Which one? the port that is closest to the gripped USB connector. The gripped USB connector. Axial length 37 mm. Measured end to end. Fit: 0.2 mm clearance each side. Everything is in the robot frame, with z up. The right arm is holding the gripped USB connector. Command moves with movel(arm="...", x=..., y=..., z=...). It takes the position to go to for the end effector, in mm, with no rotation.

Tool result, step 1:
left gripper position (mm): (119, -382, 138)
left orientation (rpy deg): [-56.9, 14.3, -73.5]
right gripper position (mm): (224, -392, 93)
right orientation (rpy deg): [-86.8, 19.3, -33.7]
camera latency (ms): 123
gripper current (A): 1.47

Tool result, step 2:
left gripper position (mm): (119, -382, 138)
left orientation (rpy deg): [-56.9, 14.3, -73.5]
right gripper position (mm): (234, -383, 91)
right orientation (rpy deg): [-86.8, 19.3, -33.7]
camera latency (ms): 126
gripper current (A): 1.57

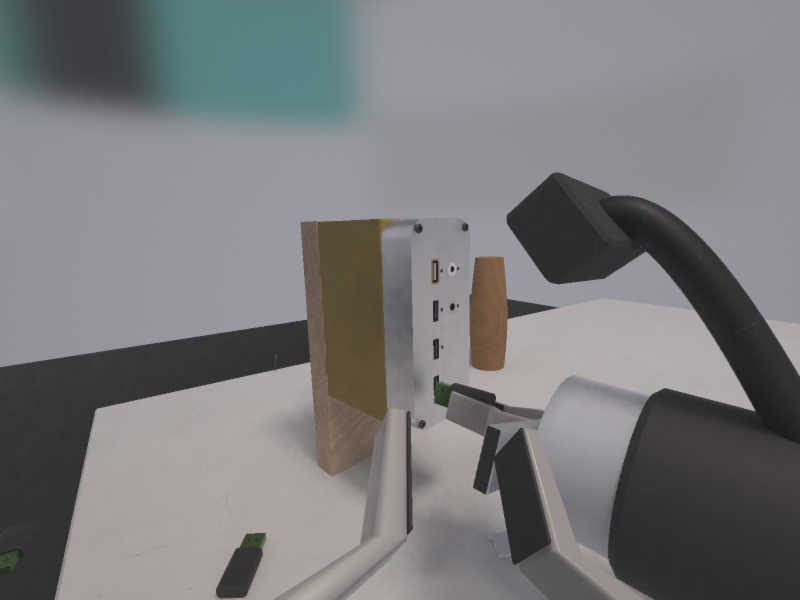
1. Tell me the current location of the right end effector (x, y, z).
(234, -383, 91)

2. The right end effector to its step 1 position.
movel(arm="right", x=224, y=-392, z=93)
